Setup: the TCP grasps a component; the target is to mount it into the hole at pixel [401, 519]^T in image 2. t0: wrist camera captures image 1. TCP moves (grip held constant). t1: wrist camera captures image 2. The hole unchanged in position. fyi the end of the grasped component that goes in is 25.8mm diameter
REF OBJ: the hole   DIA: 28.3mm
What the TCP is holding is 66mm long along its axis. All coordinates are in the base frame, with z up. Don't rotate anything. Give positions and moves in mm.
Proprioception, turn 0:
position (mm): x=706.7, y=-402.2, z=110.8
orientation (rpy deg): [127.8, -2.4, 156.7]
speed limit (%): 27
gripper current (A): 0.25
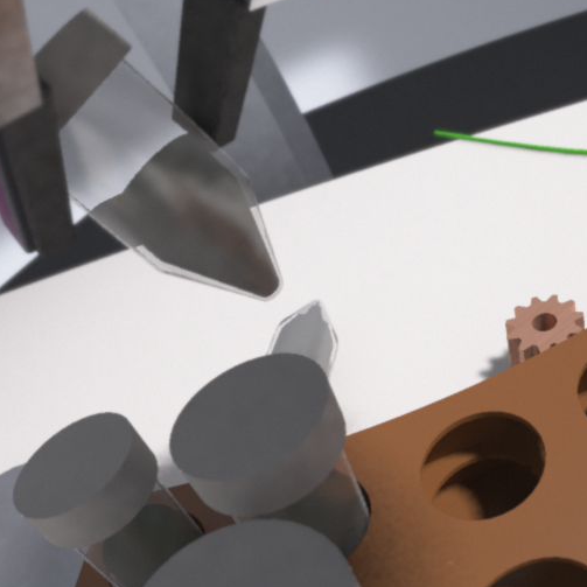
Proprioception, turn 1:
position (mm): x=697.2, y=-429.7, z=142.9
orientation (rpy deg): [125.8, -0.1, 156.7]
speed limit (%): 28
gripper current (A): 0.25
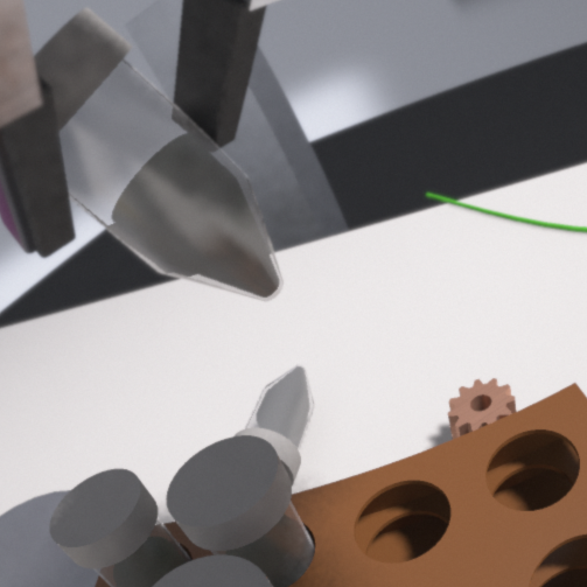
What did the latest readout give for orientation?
[125.8, -0.1, 156.7]

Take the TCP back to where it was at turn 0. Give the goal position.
x=706.7, y=-402.2, z=110.8
